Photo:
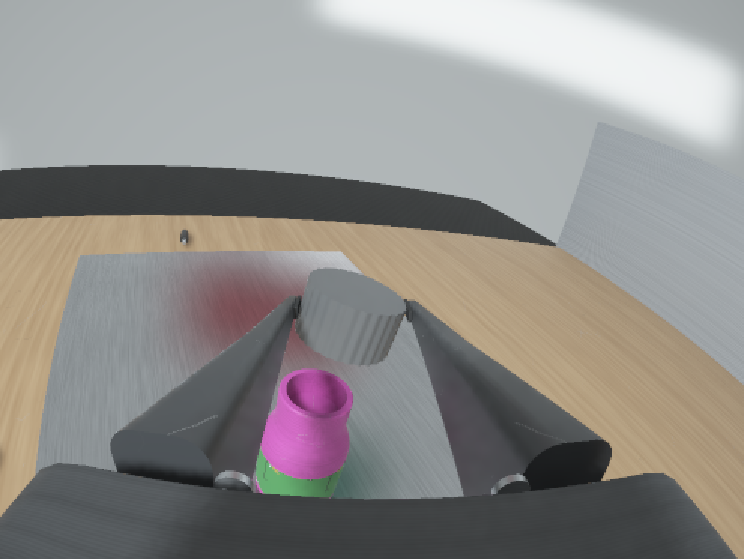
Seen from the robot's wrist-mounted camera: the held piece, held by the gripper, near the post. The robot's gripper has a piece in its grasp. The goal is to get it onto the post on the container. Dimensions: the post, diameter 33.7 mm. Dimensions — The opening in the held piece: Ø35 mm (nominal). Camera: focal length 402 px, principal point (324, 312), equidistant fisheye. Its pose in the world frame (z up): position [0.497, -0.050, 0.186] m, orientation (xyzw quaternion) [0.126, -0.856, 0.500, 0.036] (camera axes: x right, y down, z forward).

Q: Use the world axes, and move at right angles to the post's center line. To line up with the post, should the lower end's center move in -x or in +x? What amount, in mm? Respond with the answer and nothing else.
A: +x, 4.6 mm

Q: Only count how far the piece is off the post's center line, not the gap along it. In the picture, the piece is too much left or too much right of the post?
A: Too much right

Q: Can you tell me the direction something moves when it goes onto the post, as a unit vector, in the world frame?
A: [0.00, 0.00, -1.00]

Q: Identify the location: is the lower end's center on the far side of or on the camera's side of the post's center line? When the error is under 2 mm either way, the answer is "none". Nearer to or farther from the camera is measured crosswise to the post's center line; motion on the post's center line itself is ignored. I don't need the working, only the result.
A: none

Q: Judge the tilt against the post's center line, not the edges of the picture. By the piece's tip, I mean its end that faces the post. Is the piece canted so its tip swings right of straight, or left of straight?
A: Left

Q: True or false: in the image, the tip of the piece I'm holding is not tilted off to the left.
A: False

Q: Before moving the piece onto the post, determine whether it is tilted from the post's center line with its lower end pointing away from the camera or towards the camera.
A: towards

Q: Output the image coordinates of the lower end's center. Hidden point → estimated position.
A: (341, 337)

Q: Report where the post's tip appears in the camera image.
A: (316, 391)

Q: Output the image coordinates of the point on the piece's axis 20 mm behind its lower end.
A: (357, 292)

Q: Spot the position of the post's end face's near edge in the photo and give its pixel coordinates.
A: (310, 416)

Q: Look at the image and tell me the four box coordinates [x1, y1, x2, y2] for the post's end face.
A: [280, 368, 352, 417]

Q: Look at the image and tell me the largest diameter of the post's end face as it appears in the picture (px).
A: 73 px

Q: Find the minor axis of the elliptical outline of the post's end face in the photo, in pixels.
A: 47 px

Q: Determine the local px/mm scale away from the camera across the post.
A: 1.5

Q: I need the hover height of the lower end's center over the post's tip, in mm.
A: 32.0 mm

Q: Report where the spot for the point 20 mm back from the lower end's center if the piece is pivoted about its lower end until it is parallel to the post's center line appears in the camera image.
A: (352, 293)

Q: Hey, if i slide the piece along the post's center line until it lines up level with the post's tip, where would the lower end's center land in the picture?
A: (326, 395)

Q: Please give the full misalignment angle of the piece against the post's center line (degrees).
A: 8°
